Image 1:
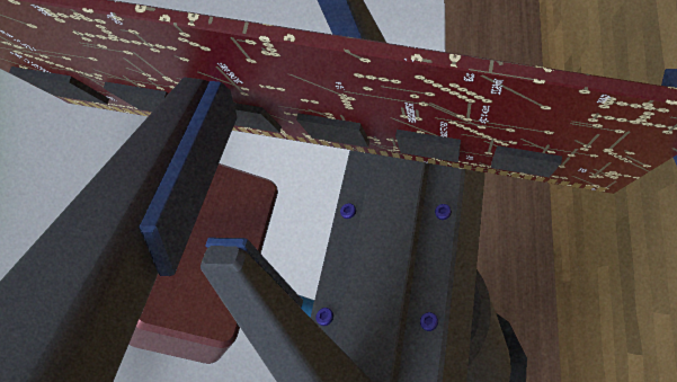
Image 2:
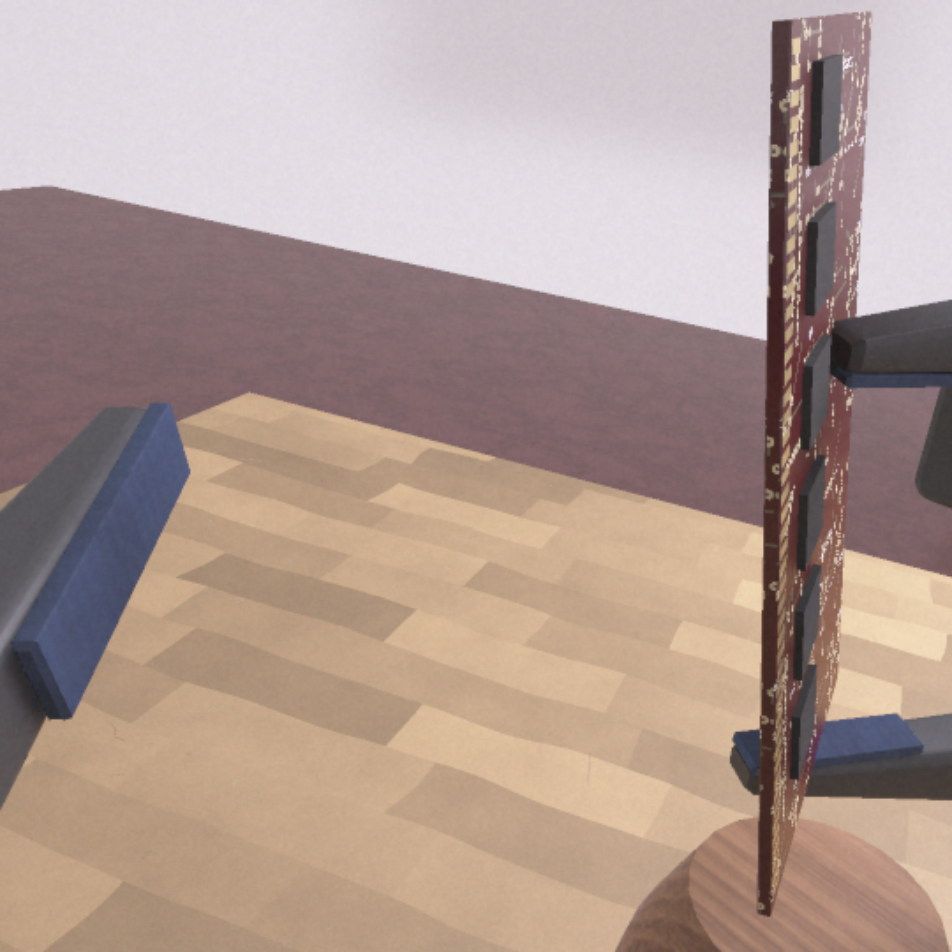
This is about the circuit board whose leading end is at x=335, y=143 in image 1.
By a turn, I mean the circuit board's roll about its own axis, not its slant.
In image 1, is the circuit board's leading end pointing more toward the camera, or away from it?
Away
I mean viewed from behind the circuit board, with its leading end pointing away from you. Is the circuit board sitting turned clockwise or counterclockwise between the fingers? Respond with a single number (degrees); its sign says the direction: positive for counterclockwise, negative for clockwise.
-10.0
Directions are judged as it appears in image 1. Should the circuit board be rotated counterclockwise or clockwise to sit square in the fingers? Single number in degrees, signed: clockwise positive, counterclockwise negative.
-10.0
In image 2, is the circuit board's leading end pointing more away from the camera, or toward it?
Toward
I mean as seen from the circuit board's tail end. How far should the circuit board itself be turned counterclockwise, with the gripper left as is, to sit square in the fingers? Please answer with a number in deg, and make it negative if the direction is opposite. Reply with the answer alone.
10.0
